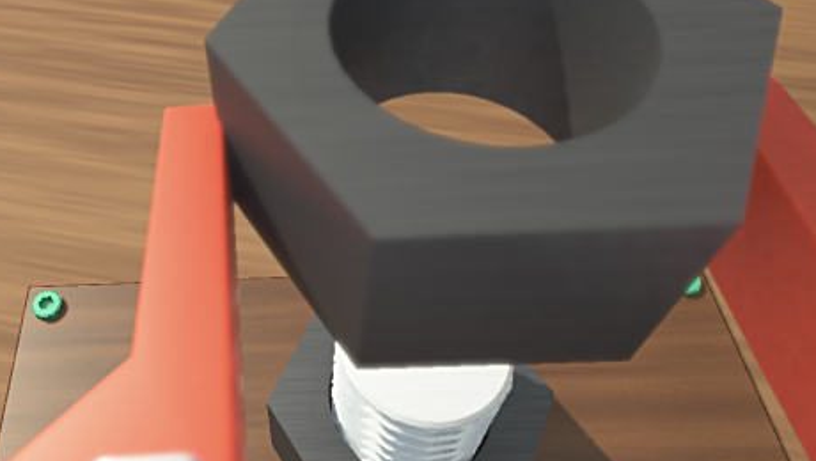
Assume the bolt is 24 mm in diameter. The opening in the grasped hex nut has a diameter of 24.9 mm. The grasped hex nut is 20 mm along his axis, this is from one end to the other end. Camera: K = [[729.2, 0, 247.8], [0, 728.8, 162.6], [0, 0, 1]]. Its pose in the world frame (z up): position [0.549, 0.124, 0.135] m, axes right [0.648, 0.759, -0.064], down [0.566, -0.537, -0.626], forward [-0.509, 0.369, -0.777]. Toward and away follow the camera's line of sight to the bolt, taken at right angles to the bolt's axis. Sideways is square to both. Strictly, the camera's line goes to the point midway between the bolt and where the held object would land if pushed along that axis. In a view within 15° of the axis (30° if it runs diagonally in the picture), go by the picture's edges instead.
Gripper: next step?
Shift the grasped hex nut 2 mm right and 1 mm closer to the camera. Then guide it straight on.
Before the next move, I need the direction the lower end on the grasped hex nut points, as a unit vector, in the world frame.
[0.00, 0.00, -1.00]
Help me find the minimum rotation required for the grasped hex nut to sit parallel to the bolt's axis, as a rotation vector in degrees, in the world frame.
[0, 0, 0]
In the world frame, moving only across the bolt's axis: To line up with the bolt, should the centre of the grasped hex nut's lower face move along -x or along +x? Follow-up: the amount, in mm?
+x, 2 mm
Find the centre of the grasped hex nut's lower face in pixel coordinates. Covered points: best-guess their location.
[449, 182]
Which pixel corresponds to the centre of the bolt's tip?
[425, 340]
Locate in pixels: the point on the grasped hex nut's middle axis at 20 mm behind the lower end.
[487, 27]
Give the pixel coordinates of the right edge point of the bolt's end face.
[509, 366]
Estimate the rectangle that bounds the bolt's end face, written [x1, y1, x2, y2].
[343, 269, 509, 421]
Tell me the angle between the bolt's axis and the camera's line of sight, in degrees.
27°
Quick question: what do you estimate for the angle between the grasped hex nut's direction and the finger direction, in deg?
90°
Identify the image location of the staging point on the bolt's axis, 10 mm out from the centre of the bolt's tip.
[435, 304]
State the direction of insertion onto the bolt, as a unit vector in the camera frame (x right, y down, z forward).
[0.06, 0.63, 0.78]
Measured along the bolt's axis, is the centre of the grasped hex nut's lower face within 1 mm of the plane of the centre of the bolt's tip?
No
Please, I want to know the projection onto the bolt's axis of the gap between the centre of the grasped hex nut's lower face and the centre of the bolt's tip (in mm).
33 mm
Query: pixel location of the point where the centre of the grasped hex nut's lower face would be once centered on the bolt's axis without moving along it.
[467, 192]
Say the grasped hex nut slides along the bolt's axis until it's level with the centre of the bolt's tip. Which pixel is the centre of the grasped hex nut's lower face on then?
[412, 331]
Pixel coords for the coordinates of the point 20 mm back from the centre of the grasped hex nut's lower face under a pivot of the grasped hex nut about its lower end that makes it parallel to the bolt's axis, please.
[487, 27]
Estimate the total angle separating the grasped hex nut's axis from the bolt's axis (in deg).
0°
